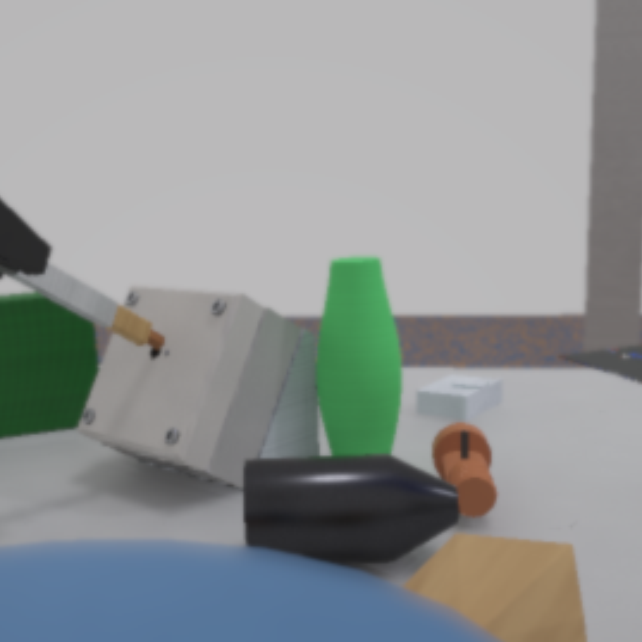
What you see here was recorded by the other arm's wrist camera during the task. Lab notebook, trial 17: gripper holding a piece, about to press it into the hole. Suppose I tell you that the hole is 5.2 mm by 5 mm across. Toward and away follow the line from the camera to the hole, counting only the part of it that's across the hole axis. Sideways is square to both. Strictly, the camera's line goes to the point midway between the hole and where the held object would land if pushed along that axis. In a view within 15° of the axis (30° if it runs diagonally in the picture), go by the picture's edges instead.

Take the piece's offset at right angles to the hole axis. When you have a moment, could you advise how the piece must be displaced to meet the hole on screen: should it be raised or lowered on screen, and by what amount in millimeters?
Lowered, 3 mm
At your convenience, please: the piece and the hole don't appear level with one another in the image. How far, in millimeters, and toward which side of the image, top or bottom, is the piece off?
Toward the top, 3 mm
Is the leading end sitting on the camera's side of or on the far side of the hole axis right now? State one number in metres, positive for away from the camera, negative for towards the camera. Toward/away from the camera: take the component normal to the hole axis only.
0.000
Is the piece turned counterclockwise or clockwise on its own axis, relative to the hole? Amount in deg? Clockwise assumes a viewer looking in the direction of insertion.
Unclear from this view: probably between 42° clockwise and 17° counterclockwise. I'd look again from closer, or from another side.
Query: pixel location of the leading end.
(160, 342)
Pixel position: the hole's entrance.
(155, 351)
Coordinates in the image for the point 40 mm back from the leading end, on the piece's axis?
(52, 283)
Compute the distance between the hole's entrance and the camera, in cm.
29.2 cm
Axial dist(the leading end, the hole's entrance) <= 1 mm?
Yes
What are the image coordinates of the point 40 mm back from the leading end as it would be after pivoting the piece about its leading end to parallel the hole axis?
(52, 285)
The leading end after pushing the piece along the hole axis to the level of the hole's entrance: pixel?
(160, 343)
